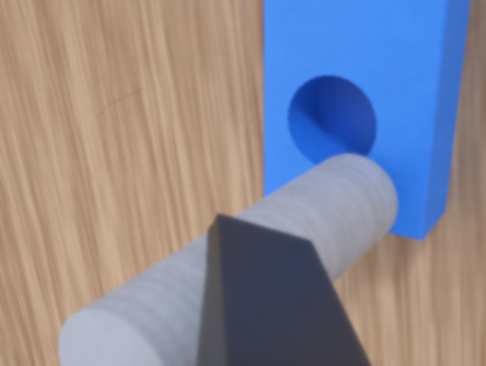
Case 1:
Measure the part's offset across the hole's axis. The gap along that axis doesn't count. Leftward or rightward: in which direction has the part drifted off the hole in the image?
Rightward
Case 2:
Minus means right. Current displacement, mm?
-7.0 mm
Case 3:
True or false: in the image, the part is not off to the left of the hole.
True
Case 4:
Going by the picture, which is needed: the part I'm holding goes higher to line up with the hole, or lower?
higher
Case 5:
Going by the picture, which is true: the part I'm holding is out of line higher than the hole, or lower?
lower
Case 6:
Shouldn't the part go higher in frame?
Yes
